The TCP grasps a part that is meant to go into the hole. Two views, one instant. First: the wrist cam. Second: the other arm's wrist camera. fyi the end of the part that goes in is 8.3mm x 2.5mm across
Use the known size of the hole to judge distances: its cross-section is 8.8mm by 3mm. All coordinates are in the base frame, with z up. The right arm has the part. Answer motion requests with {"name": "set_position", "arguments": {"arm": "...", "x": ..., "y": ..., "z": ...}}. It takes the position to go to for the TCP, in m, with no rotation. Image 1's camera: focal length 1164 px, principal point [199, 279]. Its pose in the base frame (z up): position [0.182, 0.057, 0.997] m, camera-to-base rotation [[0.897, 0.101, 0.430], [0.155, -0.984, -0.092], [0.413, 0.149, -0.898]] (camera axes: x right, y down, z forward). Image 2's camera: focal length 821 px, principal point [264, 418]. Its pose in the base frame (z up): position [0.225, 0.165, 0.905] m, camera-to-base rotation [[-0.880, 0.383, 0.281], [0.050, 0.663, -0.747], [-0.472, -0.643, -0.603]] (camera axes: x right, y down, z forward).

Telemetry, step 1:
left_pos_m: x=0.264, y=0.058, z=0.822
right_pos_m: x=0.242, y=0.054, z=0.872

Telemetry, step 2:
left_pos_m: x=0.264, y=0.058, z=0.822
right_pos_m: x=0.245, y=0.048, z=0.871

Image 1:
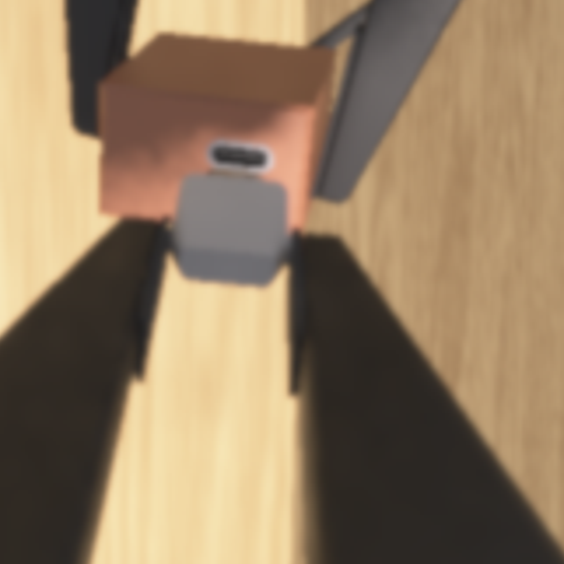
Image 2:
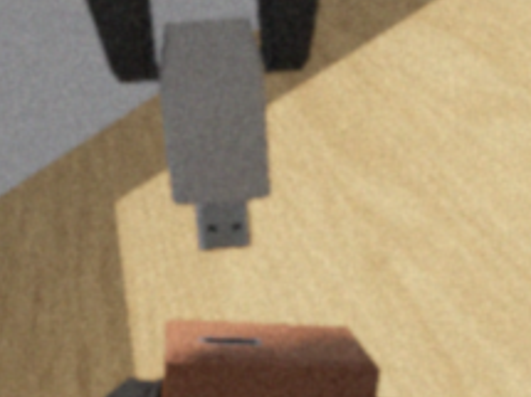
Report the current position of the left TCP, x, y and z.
x=0.264, y=0.058, z=0.822
